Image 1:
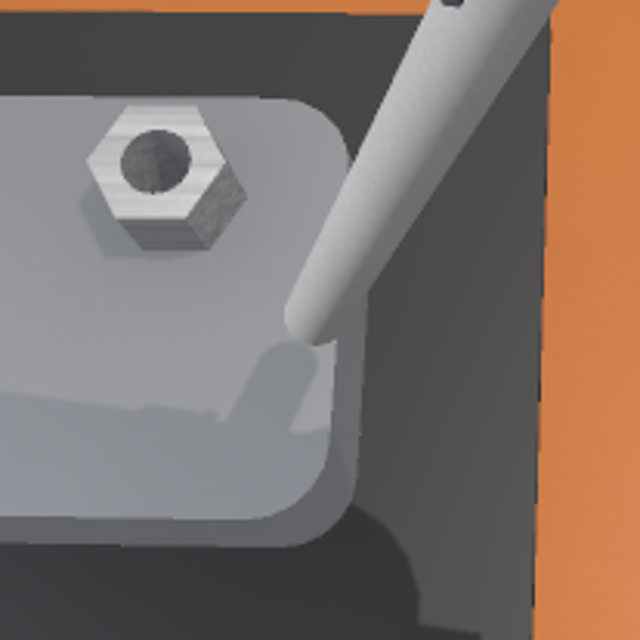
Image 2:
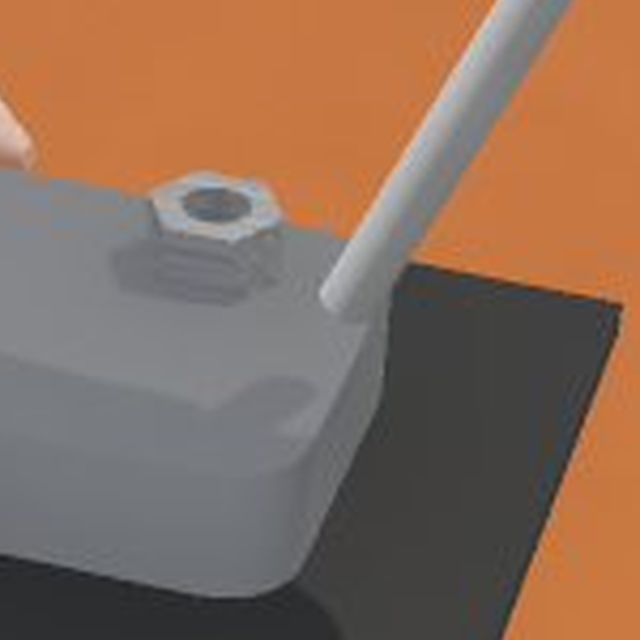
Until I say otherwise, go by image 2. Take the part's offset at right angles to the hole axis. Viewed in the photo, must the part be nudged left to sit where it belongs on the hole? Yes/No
Yes
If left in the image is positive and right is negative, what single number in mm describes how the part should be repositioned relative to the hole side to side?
+15.5 mm
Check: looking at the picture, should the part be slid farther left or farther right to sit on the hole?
Farther left
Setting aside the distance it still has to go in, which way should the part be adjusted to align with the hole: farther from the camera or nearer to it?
Farther
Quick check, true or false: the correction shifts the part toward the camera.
False
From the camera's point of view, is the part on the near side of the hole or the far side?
The near side.
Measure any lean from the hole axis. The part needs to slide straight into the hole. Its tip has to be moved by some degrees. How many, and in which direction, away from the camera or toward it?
9 degrees, toward the camera.
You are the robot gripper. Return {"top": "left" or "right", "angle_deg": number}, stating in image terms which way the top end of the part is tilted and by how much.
{"top": "right", "angle_deg": 21}
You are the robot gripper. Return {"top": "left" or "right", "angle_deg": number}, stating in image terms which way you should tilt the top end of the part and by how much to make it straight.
{"top": "left", "angle_deg": 21}
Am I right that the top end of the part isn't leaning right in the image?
No
